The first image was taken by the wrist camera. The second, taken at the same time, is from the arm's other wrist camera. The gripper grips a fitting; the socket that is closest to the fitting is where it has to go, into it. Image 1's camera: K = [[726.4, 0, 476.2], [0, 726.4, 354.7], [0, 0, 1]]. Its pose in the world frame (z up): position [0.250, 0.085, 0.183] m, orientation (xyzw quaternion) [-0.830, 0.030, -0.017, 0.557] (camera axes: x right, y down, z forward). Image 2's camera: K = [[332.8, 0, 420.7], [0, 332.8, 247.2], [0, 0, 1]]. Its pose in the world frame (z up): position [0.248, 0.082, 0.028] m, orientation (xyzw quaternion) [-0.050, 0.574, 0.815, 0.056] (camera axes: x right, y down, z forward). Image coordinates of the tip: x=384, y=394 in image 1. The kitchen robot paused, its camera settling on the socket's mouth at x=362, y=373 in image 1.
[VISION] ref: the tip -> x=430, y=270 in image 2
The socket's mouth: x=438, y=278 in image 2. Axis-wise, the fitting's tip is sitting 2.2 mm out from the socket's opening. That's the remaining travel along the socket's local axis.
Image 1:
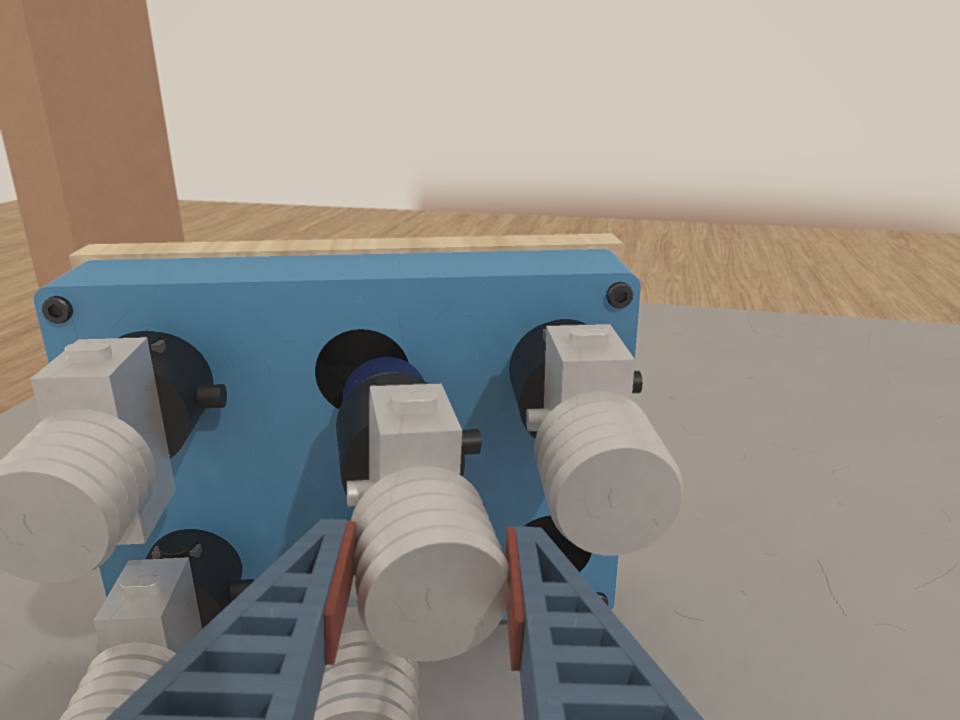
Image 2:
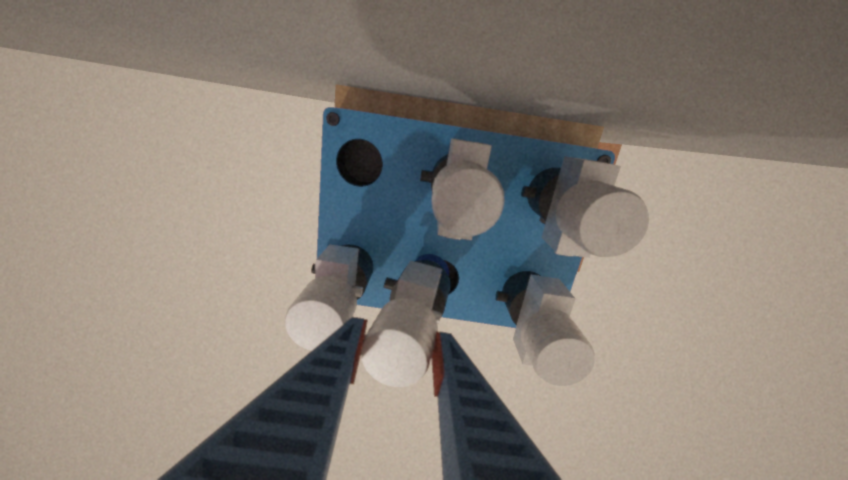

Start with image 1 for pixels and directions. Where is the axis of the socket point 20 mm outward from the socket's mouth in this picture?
x=356, y=408

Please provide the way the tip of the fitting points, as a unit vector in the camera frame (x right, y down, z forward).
[-0.22, -0.36, 0.91]

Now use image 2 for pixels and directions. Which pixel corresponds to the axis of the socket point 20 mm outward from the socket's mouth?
x=438, y=294

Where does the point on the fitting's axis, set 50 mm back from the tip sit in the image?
x=411, y=315

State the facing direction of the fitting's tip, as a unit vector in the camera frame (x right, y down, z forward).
[0.18, -0.31, 0.93]

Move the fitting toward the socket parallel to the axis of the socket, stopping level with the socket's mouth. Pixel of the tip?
x=430, y=269

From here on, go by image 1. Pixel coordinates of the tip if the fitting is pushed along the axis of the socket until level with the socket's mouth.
x=385, y=390

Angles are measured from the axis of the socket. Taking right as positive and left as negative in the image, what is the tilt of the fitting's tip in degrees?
-8.5°

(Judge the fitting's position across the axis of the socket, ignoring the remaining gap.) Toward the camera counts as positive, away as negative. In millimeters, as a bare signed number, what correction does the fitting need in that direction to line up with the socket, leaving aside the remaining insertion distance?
3.9

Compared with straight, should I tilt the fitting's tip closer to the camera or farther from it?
Closer to the camera.

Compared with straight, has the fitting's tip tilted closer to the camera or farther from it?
Farther from the camera.

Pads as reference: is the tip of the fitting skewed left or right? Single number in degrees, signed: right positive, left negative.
-11.8

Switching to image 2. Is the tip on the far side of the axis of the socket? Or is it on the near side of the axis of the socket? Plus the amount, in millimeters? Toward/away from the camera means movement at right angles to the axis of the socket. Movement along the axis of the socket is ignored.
near side, 5.8 mm

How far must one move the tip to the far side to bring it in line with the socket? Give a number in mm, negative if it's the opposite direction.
+5.8
